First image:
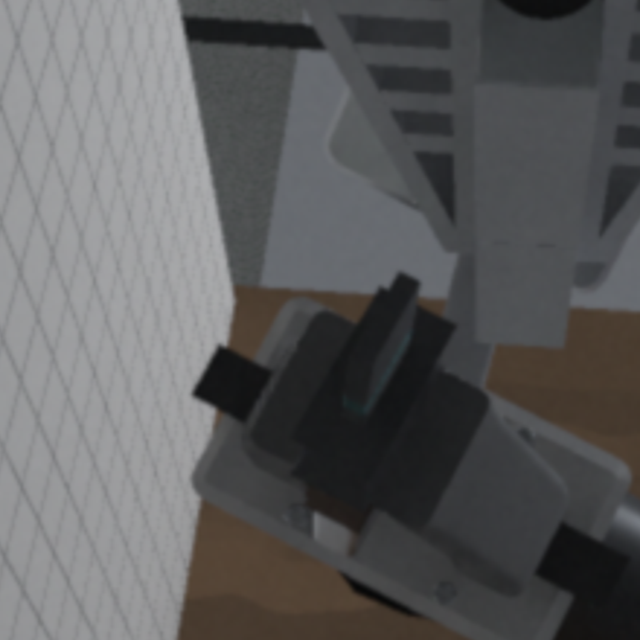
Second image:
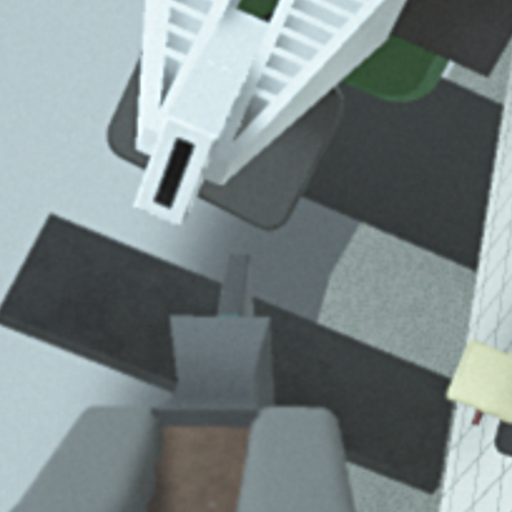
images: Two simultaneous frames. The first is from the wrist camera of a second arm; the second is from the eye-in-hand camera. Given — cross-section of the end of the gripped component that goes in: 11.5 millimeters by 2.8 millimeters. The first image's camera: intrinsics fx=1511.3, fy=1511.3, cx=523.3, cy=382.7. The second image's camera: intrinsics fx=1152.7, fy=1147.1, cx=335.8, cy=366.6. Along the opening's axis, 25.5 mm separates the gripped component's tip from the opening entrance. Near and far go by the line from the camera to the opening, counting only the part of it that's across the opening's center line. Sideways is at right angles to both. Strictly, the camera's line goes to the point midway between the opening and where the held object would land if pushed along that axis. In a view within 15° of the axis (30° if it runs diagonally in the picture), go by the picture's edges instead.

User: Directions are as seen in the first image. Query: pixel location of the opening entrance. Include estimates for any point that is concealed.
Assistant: [525, 260]
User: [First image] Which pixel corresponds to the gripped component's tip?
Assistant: [385, 317]
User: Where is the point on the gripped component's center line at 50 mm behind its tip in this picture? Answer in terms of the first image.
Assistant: [362, 459]
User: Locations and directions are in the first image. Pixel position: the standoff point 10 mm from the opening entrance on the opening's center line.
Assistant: [522, 305]
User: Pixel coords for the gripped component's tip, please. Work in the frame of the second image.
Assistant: [241, 290]
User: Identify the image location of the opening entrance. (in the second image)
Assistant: [173, 173]
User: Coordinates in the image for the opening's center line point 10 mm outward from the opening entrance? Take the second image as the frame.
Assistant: [155, 209]
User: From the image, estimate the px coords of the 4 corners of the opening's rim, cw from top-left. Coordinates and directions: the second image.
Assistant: [176, 135], [196, 144], [171, 210], [151, 202]
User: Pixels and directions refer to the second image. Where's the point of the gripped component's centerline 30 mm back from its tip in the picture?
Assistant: [216, 464]
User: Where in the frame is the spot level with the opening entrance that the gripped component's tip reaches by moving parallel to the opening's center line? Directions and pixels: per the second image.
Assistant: [276, 190]
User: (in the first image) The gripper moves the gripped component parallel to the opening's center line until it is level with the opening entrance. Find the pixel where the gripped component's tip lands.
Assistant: [368, 206]
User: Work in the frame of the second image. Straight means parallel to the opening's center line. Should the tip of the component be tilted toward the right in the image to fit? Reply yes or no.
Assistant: yes
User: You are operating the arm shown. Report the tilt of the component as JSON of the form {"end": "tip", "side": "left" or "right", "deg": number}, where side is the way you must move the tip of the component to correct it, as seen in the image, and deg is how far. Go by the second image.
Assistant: {"end": "tip", "side": "right", "deg": 7}
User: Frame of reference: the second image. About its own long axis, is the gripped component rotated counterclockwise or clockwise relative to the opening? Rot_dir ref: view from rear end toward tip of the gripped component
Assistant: Counterclockwise
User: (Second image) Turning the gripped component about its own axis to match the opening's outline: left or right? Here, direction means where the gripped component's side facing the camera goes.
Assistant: Right
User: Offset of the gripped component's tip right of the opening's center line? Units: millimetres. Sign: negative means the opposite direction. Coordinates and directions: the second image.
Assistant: 14.0
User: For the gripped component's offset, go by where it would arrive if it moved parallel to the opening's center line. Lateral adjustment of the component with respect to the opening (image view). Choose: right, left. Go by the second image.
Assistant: Left
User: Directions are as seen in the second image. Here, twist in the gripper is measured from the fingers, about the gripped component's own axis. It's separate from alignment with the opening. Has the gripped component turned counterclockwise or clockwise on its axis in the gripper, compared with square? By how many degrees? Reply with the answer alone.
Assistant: 0 deg
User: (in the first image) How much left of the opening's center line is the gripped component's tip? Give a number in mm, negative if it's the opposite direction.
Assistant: 13.4
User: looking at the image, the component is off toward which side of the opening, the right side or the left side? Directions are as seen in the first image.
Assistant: the left side
